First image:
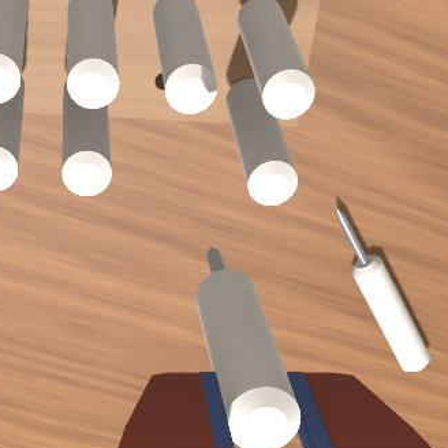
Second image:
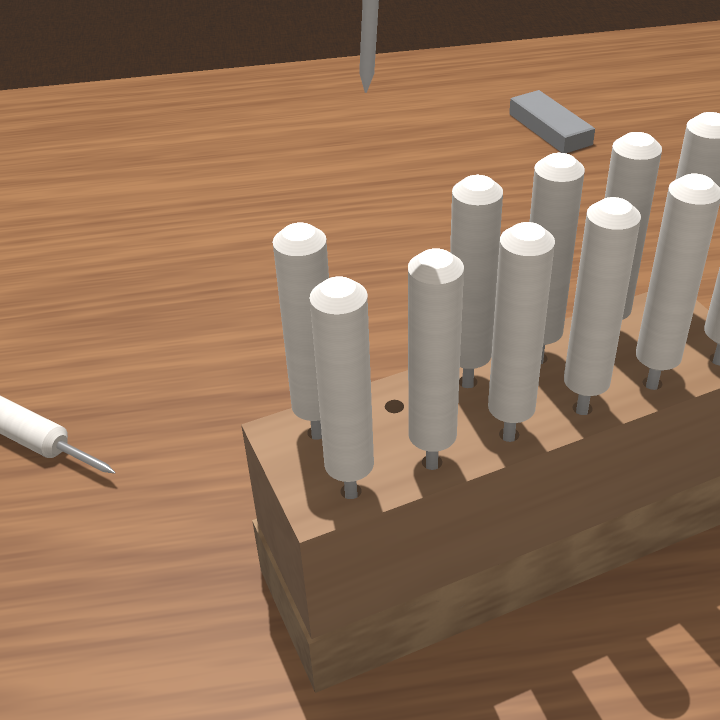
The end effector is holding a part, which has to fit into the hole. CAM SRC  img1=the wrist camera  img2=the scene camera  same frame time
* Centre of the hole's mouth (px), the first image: (164, 81)
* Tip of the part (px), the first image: (211, 247)
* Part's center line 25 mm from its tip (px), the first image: (226, 299)
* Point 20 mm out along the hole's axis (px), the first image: (169, 115)
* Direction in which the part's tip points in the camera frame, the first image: [0.00, -0.47, 0.88]
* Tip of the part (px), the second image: (365, 92)
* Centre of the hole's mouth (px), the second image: (394, 406)
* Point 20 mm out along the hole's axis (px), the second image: (393, 340)
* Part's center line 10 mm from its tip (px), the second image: (368, 41)
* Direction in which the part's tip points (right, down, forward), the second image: [-0.04, 0.64, 0.77]
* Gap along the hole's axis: 78 mm
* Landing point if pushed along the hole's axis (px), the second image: (376, 409)
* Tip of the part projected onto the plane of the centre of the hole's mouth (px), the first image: (180, 85)
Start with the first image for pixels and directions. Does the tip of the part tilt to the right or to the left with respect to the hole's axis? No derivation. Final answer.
Left
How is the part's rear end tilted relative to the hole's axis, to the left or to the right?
Right
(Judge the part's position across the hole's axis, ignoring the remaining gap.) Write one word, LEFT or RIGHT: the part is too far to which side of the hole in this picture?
RIGHT
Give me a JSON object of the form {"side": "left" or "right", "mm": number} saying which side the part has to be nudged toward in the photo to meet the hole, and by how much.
{"side": "left", "mm": 4}
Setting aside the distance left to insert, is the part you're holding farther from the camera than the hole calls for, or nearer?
Farther
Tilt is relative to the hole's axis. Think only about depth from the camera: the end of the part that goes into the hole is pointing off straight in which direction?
Away from the camera
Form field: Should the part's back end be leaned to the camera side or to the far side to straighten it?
The back end should be leaned 9° to the far side.
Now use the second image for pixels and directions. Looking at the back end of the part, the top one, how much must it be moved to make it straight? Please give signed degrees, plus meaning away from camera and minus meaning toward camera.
+8°
